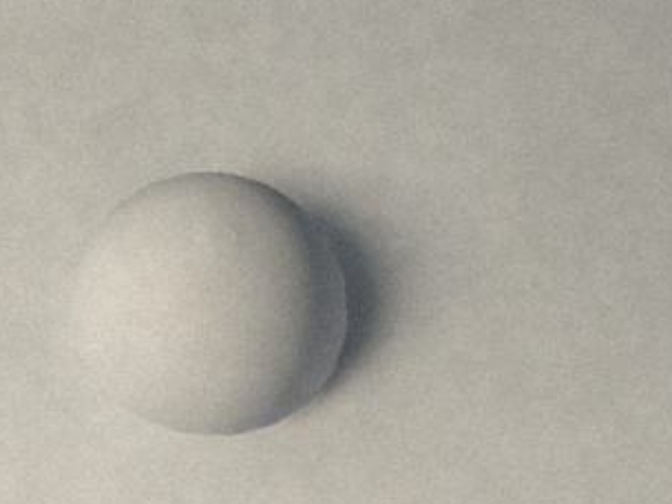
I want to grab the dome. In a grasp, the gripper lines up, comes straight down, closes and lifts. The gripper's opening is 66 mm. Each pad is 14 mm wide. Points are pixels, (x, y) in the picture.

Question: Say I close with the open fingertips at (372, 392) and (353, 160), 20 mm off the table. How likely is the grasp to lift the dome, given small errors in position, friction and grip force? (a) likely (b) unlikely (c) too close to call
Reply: b
